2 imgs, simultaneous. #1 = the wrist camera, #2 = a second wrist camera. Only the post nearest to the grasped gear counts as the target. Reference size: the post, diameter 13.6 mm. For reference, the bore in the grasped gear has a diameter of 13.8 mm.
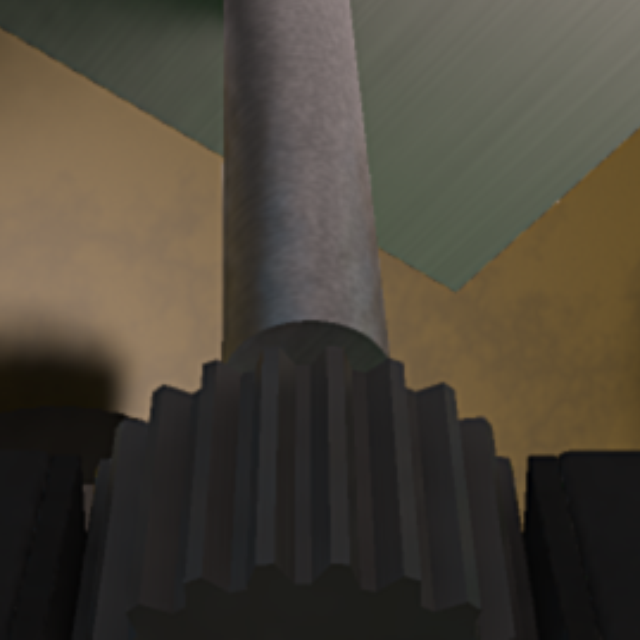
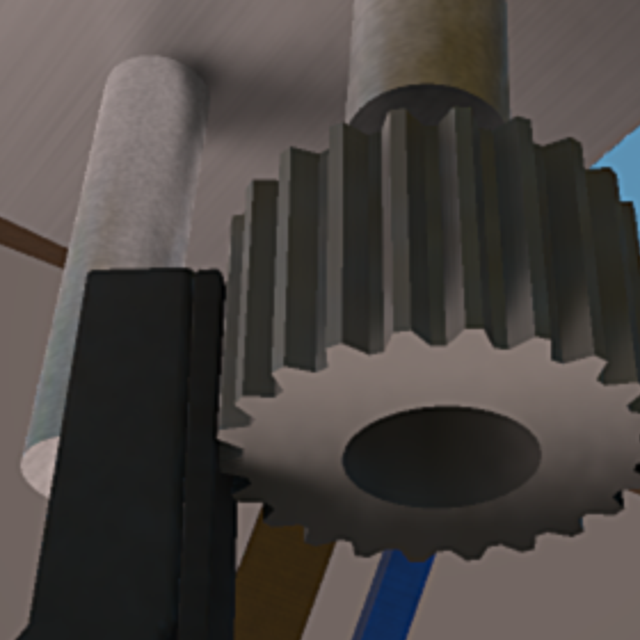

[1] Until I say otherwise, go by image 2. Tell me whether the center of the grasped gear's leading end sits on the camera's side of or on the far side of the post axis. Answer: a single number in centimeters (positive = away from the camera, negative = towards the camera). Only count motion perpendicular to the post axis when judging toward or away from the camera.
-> -0.04
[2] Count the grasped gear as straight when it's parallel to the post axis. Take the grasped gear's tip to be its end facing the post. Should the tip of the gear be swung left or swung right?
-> It should be swung right.
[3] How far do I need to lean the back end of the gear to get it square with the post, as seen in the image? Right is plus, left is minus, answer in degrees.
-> -2°
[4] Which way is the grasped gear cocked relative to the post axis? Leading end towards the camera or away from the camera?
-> Towards
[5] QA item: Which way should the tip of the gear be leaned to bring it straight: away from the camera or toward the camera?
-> The tip should be leaned 4° away from the camera.
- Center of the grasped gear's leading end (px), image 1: (305, 508)
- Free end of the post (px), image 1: (307, 382)
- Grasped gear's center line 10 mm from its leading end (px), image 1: (305, 622)
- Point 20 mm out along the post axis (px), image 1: (319, 603)
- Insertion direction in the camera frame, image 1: [-0.04, -0.55, 0.84]
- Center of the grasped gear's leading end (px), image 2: (433, 250)
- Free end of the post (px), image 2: (427, 148)
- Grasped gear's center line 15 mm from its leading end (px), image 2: (440, 417)
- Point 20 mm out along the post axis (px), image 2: (424, 337)
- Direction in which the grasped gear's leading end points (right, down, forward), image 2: [-0.03, -0.82, 0.57]
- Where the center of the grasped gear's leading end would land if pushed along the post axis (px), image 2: (435, 144)
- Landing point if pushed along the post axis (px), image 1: (299, 386)
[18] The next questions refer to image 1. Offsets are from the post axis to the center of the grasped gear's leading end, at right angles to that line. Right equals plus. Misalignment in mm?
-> -0.6 mm
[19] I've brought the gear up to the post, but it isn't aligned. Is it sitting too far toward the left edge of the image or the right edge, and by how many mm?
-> The left edge, 0.6 mm
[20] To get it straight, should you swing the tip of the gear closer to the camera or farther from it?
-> closer
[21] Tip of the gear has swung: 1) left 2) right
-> 2
